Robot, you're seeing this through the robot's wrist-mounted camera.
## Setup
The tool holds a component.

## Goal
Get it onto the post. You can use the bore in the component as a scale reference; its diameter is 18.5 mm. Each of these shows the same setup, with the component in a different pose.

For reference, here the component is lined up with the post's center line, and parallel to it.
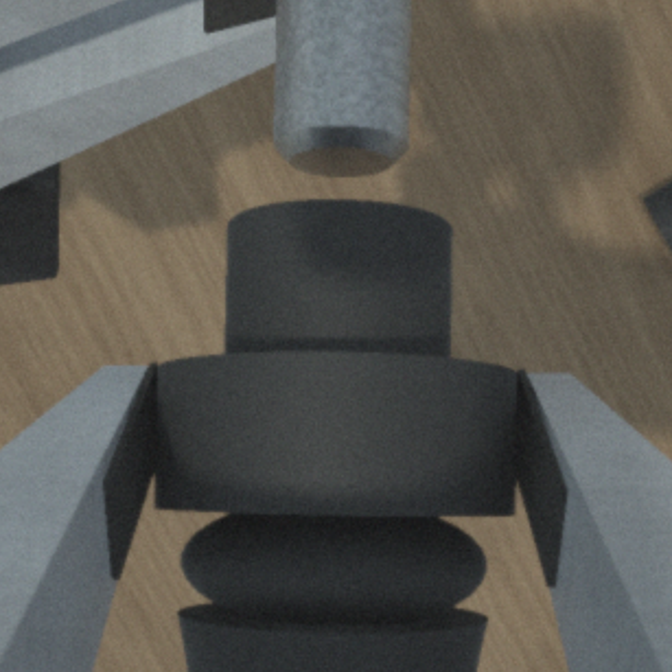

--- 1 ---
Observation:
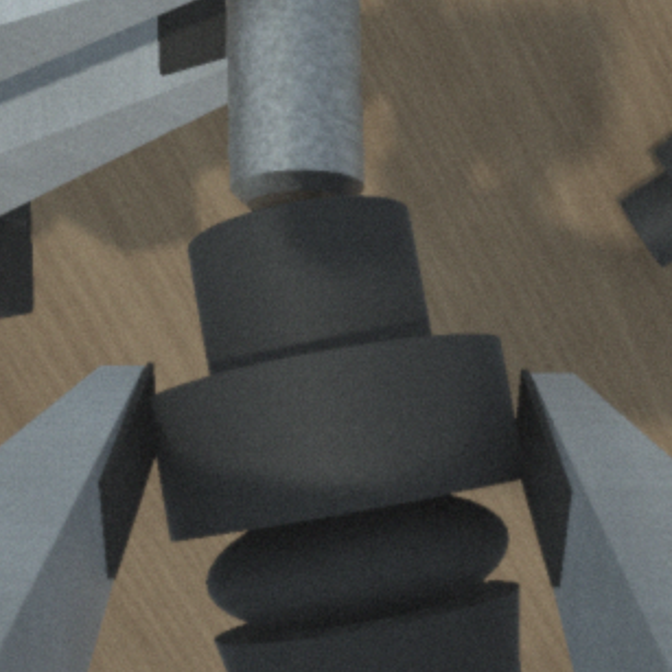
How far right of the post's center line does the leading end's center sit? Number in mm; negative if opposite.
-0.1

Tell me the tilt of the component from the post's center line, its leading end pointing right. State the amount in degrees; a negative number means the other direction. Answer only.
-9

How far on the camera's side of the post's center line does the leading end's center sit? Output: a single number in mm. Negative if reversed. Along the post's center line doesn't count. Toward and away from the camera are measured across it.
0.6

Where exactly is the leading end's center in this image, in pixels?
(298,230)

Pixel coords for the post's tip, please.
(297,204)

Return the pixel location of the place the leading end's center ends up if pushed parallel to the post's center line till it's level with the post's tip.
(297,203)

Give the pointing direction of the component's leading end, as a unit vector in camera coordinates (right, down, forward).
[-0.18, -0.98, 0.05]

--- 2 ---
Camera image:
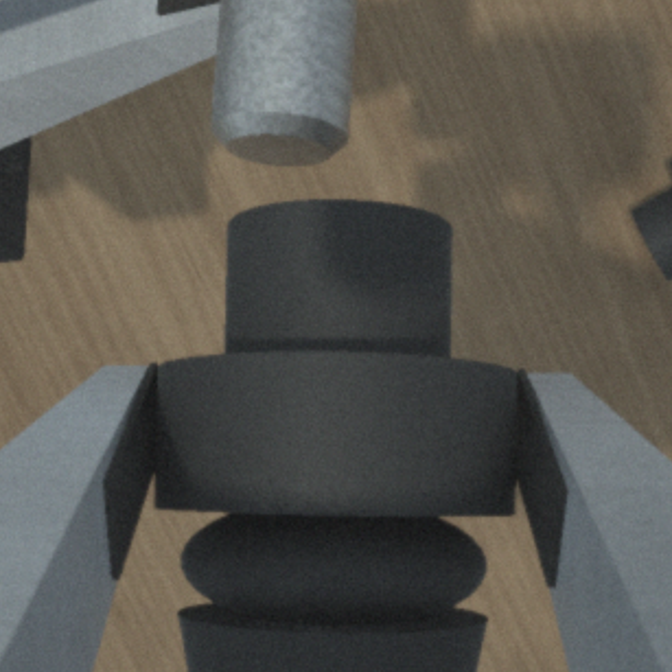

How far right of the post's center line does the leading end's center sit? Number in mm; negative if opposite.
8.2

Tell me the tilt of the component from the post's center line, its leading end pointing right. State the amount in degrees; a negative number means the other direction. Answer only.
-3

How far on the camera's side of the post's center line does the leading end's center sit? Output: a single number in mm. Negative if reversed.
-2.3

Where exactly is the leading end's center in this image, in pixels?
(339,227)

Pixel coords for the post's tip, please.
(278,151)

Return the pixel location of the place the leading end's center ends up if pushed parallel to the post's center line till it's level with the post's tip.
(344,161)

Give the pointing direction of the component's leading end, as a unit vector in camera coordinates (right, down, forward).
[0.02, -1.00, 0.05]

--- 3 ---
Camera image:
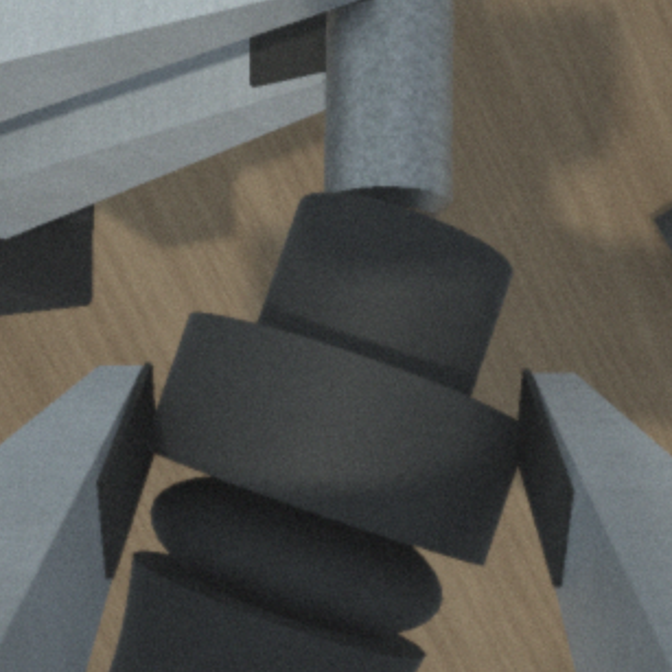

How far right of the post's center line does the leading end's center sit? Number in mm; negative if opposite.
2.5

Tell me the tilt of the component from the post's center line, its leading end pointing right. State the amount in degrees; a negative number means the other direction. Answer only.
18

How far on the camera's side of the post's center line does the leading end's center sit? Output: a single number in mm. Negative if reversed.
8.4

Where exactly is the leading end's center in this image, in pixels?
(406,237)

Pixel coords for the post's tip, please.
(386,218)

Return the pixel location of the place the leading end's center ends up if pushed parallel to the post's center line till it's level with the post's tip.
(406,202)

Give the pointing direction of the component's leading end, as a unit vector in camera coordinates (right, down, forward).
[0.33, -0.94, 0.03]

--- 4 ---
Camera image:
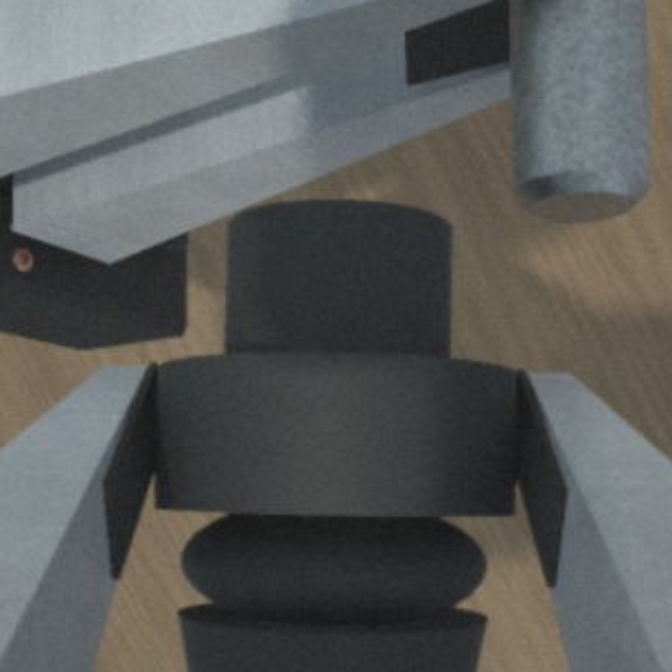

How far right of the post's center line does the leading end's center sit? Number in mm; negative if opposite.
-30.1

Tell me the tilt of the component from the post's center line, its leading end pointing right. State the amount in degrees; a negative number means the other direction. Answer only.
1

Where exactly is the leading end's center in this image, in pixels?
(339,227)

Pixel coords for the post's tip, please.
(581,208)

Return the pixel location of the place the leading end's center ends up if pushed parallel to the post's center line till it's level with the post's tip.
(339,208)

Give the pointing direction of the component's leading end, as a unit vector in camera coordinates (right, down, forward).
[0.02, -1.00, 0.05]

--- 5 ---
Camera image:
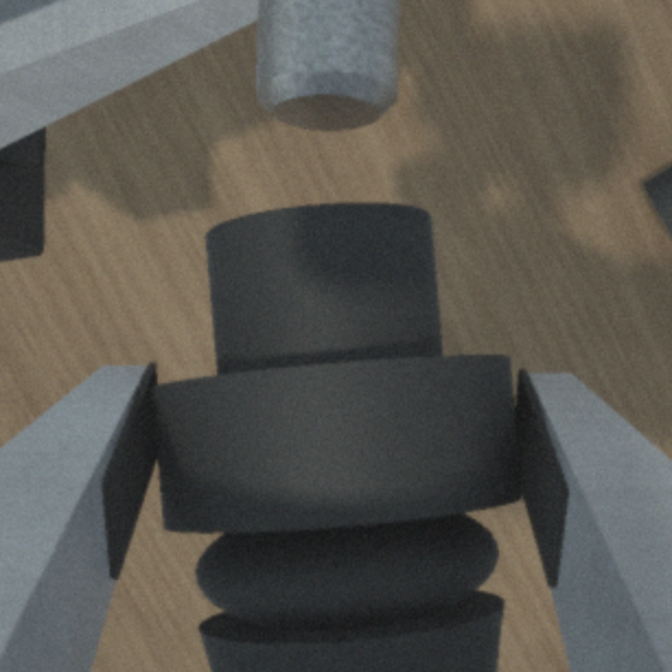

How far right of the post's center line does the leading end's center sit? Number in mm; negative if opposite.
-0.8

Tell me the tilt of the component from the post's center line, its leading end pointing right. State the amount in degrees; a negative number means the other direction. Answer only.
-6

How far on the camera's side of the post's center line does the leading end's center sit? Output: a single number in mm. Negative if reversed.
-5.2

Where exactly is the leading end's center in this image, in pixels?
(318,226)

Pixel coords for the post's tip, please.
(326,113)

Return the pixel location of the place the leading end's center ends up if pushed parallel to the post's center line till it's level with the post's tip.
(320,127)

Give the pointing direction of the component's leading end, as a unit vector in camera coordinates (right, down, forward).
[-0.09, -1.00, -0.01]

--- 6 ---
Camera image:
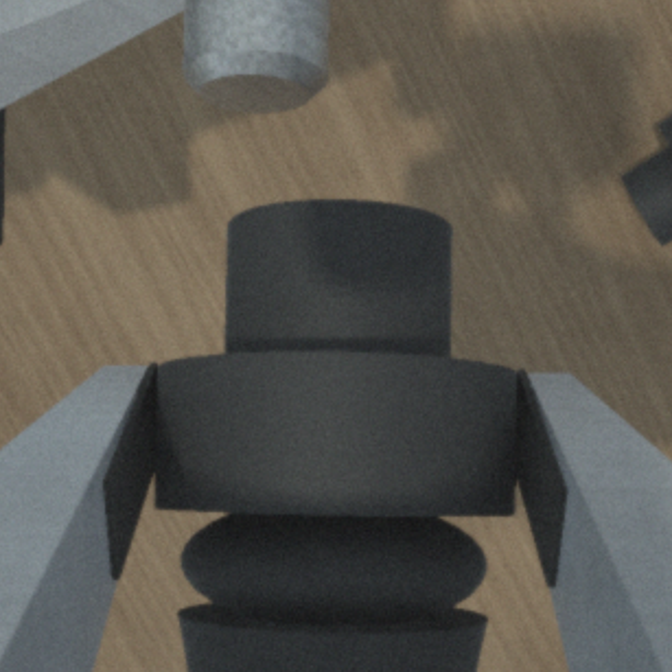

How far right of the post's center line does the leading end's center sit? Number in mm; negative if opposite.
10.6

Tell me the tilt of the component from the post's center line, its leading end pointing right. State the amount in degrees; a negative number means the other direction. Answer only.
0

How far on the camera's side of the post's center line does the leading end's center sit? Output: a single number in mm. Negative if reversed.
-9.1

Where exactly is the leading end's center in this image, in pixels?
(339,227)

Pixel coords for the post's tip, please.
(255,94)

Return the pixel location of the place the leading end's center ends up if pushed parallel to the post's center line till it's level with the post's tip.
(341,122)

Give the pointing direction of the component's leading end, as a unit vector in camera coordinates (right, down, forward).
[0.02, -1.00, 0.05]
